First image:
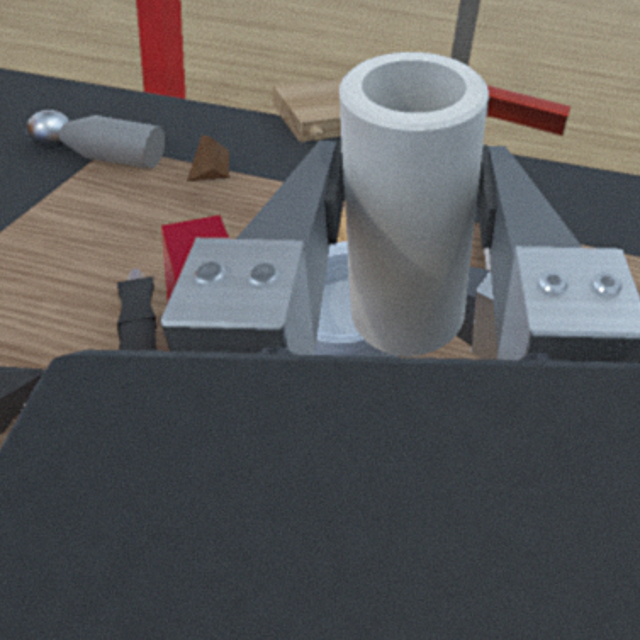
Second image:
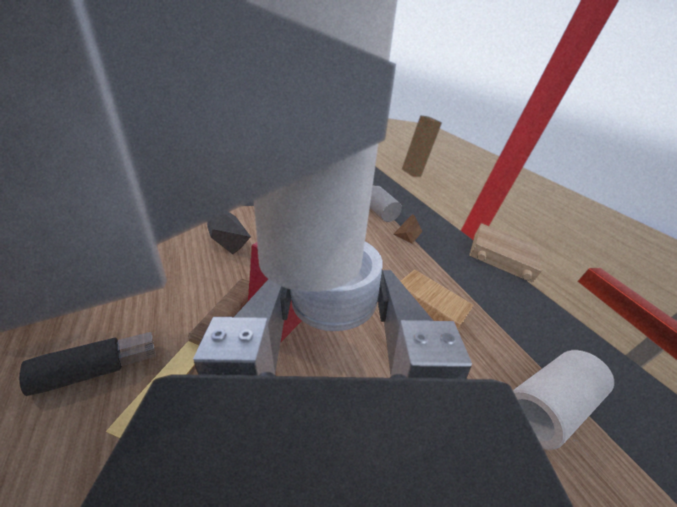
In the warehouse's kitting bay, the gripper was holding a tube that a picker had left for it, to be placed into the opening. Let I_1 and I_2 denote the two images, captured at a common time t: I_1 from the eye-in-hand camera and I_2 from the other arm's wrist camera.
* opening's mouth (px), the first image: [345, 287]
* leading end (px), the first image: [407, 306]
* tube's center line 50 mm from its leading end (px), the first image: [412, 158]
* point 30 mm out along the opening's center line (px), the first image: [340, 221]
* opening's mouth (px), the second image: [335, 258]
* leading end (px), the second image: [311, 258]
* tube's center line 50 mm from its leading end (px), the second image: [316, 64]
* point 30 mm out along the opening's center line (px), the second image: [336, 191]
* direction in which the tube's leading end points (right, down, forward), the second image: [-0.07, 0.83, 0.55]
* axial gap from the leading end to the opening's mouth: 20.9 mm
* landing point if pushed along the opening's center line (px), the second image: [312, 308]
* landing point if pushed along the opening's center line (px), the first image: [406, 351]
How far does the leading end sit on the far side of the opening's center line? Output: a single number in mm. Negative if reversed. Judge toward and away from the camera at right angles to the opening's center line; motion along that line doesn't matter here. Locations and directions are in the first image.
-23.5
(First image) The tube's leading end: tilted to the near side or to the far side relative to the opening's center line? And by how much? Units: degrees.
near side, 3°
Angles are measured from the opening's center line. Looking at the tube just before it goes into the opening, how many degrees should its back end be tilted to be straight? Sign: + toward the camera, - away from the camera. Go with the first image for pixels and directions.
+3°
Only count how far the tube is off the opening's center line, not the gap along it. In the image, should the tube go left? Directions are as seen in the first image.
Yes
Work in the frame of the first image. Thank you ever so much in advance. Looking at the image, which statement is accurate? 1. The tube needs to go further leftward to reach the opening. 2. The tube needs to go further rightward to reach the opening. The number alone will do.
1
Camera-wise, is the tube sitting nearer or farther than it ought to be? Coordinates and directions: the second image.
nearer
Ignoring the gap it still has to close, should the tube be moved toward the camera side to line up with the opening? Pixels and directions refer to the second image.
No
